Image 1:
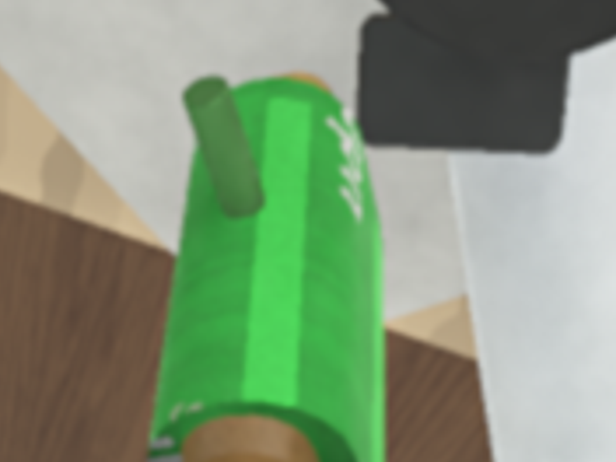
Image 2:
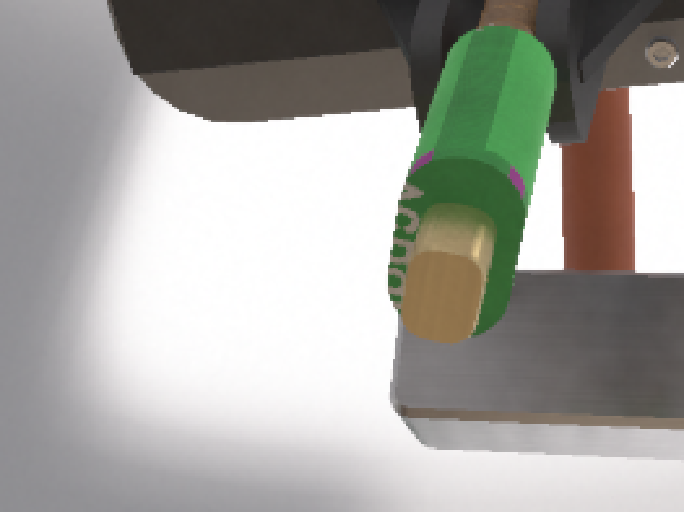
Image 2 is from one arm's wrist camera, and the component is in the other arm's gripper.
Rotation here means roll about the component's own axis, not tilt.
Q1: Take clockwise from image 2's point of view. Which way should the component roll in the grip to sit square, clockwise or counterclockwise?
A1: counterclockwise

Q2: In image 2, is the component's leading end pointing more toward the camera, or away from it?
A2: toward

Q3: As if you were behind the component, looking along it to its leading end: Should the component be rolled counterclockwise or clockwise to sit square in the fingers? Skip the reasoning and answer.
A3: clockwise

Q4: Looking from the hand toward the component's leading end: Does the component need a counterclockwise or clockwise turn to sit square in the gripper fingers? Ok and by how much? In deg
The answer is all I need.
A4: clockwise, 19°
